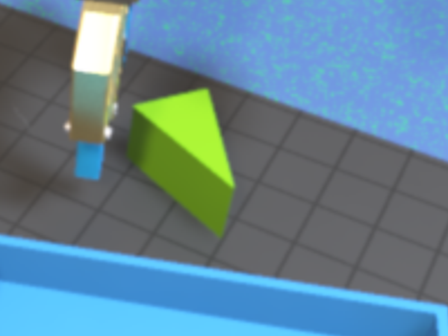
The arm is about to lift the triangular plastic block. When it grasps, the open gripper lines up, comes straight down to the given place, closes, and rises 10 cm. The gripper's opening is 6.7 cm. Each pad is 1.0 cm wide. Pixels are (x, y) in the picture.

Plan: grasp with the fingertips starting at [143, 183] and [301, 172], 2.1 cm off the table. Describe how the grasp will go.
It's held firmly, and lifts cleanly.
